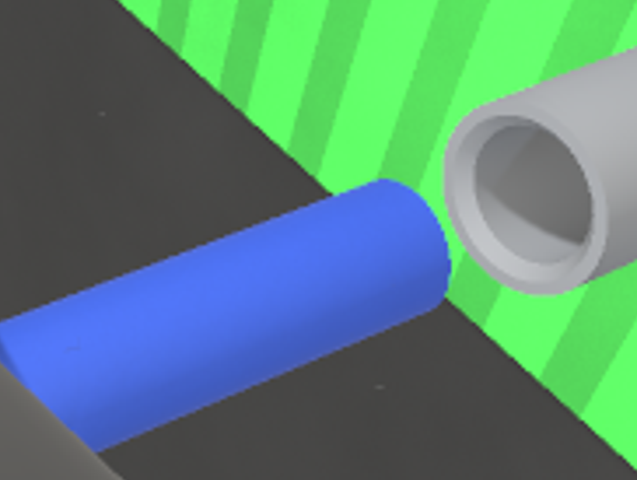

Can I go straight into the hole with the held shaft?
Yes. It's lined up and straight, so slide it straight in.
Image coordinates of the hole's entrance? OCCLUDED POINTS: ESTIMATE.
(519, 199)
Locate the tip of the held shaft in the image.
(398, 246)
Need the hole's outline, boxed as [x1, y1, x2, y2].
[463, 129, 580, 268]
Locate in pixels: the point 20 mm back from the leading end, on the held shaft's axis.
(263, 301)
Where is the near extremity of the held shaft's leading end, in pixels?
(442, 228)
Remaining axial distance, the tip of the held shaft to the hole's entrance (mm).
19.9 mm
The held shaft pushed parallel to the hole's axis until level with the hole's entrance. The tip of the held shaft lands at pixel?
(519, 196)
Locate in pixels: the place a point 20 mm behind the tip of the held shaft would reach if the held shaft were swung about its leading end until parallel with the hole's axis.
(265, 301)
